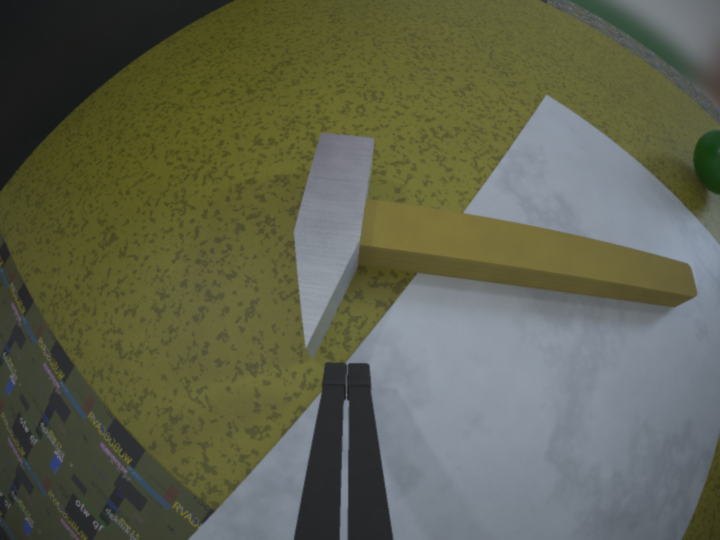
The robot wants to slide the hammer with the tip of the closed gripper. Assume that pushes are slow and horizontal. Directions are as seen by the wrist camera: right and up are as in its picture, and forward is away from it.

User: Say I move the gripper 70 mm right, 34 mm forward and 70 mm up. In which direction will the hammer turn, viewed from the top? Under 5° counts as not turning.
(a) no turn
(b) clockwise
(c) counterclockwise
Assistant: c

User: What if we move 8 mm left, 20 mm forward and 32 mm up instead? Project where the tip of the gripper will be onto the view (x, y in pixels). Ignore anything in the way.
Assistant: [330, 286]
